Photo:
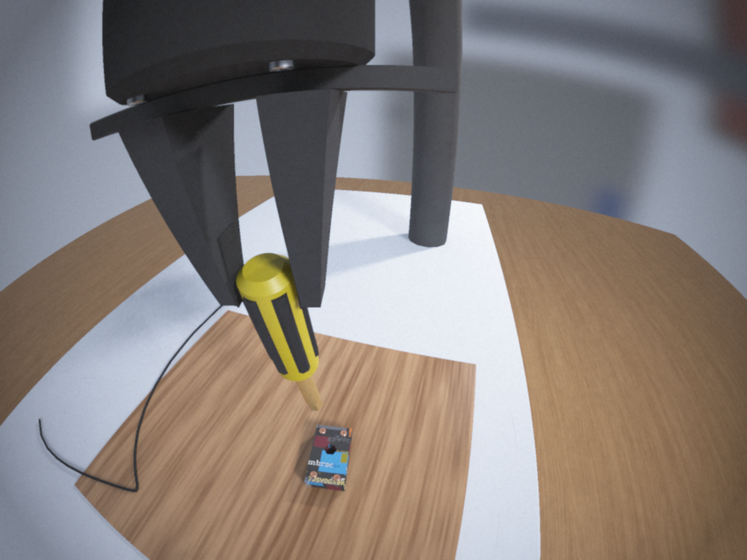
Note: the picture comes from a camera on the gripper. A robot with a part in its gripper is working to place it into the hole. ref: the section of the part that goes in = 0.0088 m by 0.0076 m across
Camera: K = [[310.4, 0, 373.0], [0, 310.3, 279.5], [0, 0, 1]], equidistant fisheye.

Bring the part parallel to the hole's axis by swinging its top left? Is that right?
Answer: No
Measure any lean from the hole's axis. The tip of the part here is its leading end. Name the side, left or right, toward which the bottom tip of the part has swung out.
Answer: right
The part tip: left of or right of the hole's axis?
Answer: Left
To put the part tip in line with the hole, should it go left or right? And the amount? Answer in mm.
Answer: 4 mm right
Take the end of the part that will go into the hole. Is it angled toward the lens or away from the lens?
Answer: Away from the lens
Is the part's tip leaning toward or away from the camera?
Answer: It's leaning away from the camera.
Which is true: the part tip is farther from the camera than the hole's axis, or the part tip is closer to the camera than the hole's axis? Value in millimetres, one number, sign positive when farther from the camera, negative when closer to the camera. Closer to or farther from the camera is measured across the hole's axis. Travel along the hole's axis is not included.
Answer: 0
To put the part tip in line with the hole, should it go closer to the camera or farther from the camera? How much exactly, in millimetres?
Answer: 0 mm
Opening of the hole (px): (330, 449)
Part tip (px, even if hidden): (315, 405)
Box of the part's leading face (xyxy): [309, 399, 321, 410]
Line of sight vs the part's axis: 24°
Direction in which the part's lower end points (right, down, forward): [0.00, 0.70, 0.71]
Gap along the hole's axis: 60 mm
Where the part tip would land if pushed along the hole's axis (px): (325, 450)
